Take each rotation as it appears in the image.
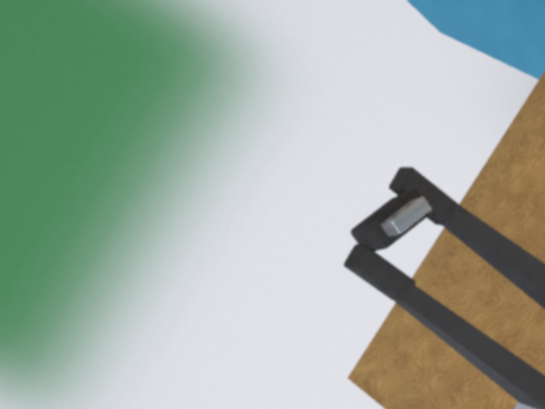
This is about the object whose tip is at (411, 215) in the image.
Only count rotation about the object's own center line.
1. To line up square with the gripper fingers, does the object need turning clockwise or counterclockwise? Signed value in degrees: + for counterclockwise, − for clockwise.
22
